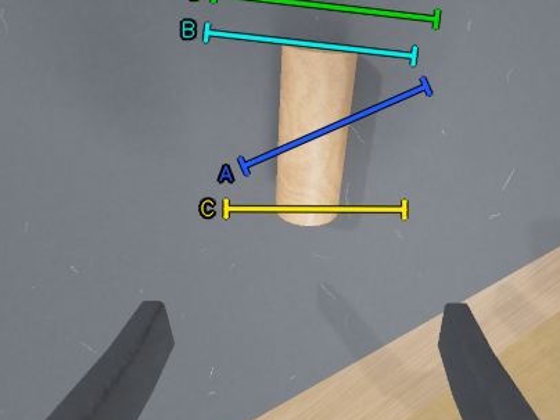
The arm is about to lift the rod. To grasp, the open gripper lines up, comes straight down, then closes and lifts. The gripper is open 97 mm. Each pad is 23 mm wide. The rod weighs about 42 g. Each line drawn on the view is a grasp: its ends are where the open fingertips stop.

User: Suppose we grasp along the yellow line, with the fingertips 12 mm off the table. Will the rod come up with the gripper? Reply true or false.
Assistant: true
